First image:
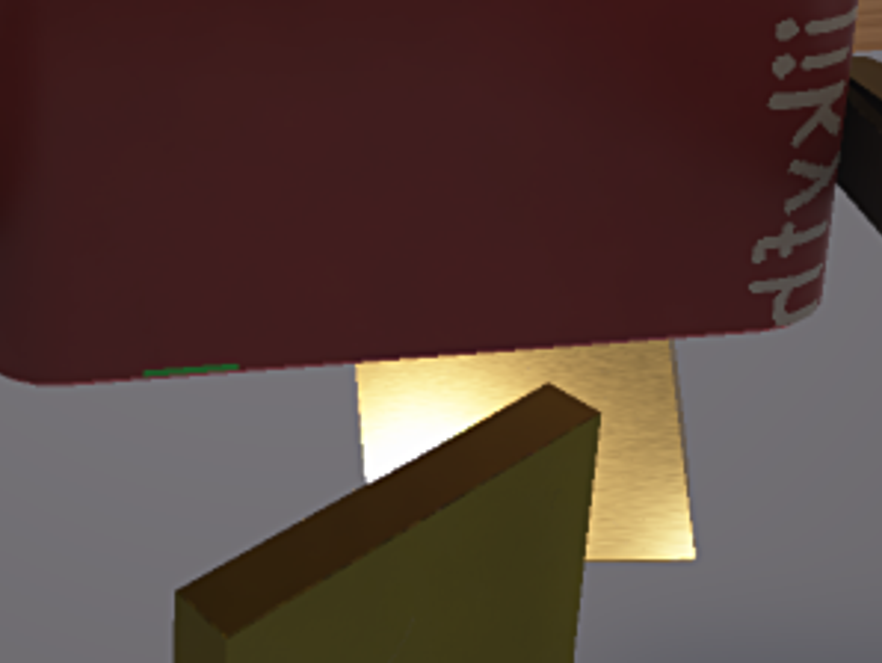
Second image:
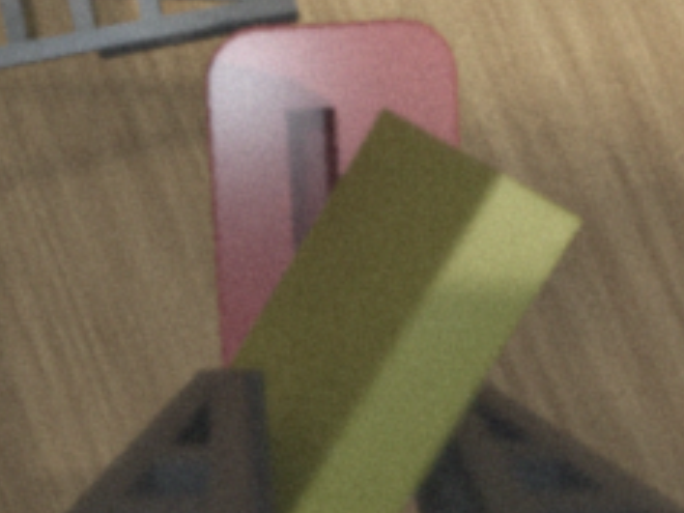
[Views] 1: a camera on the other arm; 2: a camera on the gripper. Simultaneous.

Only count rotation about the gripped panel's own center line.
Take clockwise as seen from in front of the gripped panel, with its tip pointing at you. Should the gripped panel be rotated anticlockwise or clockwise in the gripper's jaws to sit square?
clockwise
